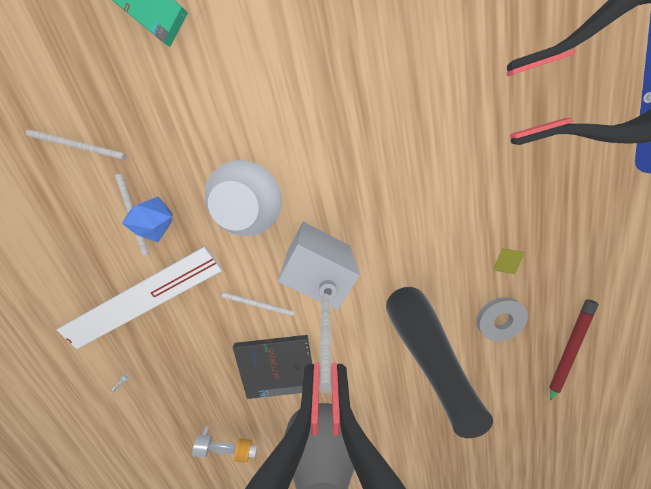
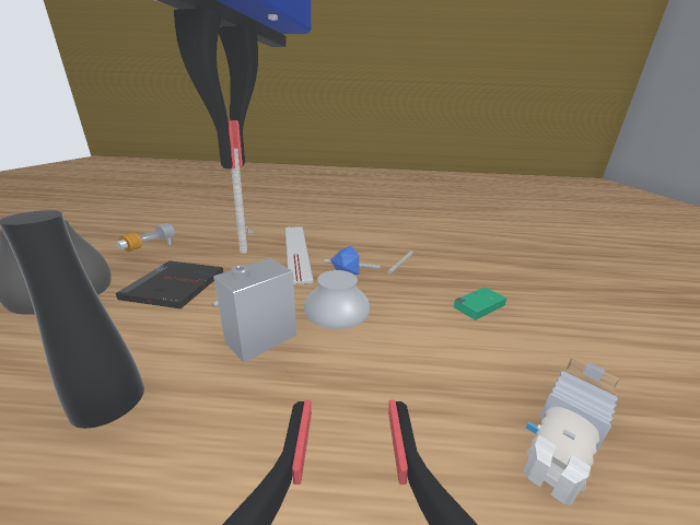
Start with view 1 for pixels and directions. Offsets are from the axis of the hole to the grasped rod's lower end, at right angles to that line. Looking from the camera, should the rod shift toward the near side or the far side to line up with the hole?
Far side

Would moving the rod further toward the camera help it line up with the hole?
No

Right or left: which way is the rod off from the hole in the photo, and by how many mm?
Left, 1.6 mm
